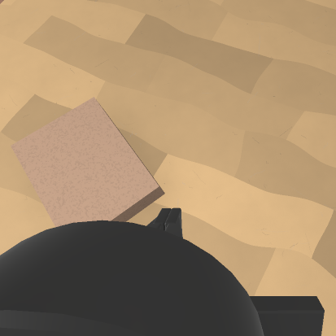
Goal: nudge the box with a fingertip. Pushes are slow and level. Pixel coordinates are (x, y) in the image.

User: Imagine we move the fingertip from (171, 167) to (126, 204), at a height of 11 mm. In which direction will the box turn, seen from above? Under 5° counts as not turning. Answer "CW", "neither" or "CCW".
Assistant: CW
